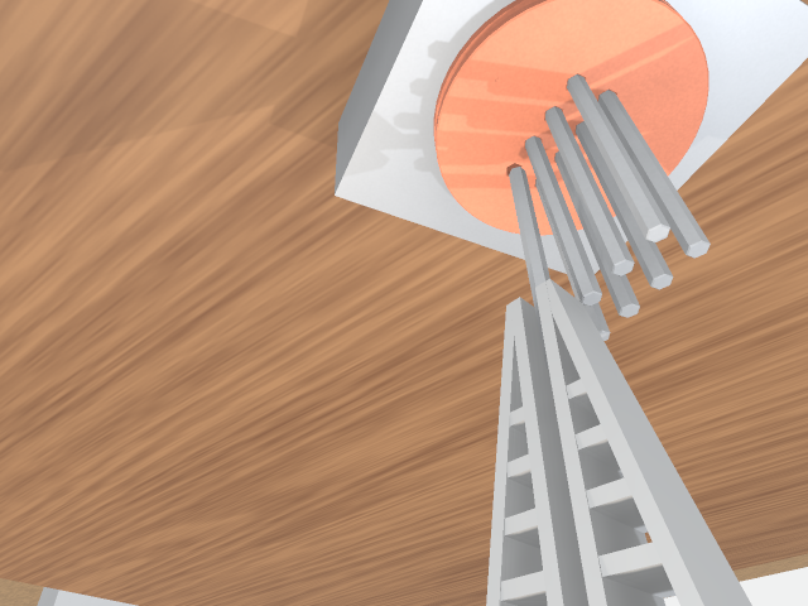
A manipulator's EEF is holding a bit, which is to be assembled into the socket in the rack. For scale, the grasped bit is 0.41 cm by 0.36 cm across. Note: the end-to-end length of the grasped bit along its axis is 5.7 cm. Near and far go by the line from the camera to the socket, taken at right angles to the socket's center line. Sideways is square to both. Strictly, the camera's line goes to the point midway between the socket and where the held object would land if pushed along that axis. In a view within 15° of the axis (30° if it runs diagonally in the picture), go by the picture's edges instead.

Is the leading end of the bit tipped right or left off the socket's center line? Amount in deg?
3° right
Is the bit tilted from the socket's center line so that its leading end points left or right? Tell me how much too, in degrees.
3° right
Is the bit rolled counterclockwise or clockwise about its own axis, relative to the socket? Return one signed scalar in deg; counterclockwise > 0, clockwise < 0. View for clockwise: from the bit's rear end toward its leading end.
-17
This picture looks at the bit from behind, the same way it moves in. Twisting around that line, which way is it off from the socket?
Clockwise.
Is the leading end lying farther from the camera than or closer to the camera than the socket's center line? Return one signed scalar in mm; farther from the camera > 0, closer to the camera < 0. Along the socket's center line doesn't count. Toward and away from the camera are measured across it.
-3.8
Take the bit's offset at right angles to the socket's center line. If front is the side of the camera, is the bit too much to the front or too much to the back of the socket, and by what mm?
Too much to the front, 3.8 mm.
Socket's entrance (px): (514, 170)
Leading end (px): (517, 172)
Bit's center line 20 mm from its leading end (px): (528, 226)
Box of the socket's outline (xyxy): [506, 163, 521, 177]
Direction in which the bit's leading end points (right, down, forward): [0.01, -0.75, 0.66]
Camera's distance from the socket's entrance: 15.0 cm
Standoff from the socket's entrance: 6.2 mm
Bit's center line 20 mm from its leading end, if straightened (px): (533, 225)
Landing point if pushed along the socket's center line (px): (512, 158)
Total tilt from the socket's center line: 3°
